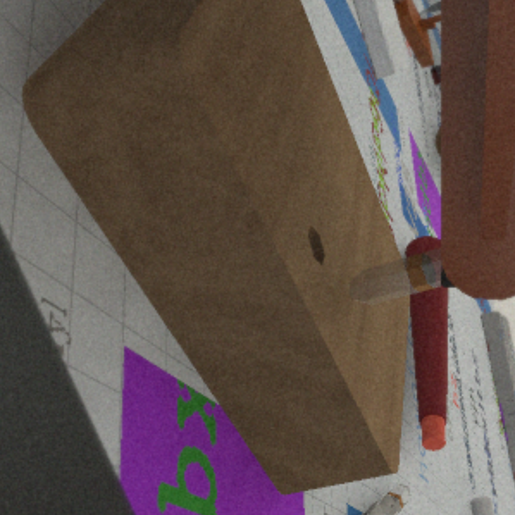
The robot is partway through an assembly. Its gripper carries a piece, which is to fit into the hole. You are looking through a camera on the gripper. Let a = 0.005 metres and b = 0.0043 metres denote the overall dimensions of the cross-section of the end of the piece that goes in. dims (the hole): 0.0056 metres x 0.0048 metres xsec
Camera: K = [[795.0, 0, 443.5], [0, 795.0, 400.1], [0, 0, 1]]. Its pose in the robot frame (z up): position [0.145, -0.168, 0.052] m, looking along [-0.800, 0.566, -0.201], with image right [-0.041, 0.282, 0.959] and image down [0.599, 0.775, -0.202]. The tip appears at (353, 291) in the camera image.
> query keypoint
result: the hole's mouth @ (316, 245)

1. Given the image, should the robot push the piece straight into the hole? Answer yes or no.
No. Swing the piece's back end 2° toward the bottom of the picture and 9° away from the viewer, pivoting on its tip. Roll it 9° clockwise, as seen from its back end. Shift the piece 7.2 mm toward the top of the picture and 4.3 mm toward the viewer. Then slide it straight in.
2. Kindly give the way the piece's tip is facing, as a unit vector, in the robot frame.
[-0.14, 0.10, -0.99]
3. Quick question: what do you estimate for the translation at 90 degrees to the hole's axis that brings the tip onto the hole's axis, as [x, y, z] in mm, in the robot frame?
[1.0, -8.3, 0.0]
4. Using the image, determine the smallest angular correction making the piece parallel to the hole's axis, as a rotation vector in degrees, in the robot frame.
[-6, -8, 0]
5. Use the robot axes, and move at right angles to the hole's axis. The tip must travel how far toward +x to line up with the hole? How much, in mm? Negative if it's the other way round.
+1.0
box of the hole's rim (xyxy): [308, 226, 324, 265]
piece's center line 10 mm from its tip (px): (417, 273)
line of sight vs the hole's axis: 72°
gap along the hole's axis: 2.0 mm
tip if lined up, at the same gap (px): (330, 241)
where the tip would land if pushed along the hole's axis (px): (339, 295)
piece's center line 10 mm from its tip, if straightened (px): (421, 275)
